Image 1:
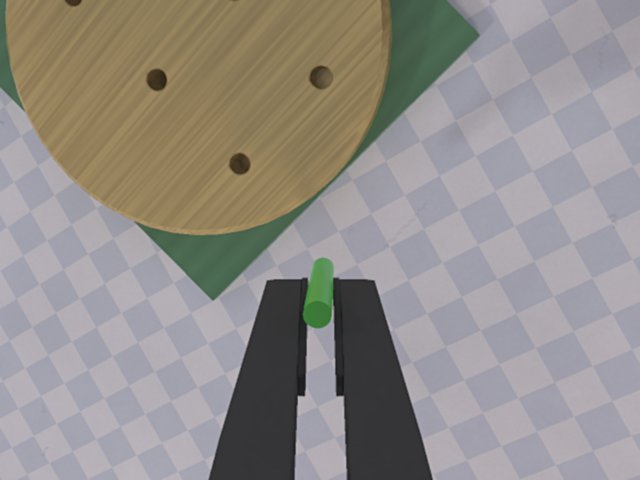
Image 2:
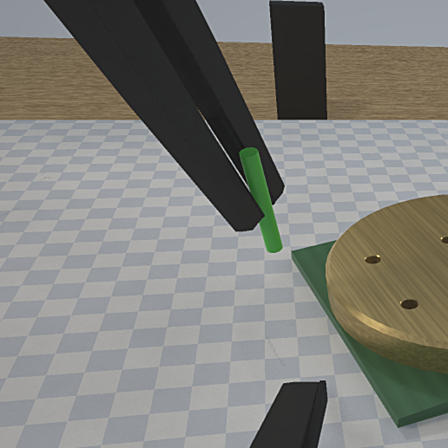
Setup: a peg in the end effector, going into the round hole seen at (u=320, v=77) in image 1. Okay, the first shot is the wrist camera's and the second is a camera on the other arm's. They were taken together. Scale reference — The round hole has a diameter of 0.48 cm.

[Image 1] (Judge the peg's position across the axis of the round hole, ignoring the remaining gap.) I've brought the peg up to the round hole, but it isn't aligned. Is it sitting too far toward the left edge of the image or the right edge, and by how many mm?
The right edge, 3 mm
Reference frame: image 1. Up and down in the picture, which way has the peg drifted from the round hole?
Down
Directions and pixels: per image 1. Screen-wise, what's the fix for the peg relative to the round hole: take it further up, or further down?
Take it further up on the screen.
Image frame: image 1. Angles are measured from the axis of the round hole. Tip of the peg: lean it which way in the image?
Right
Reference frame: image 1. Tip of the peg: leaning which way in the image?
Left
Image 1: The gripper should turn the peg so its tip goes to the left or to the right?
So the tip goes to the right.
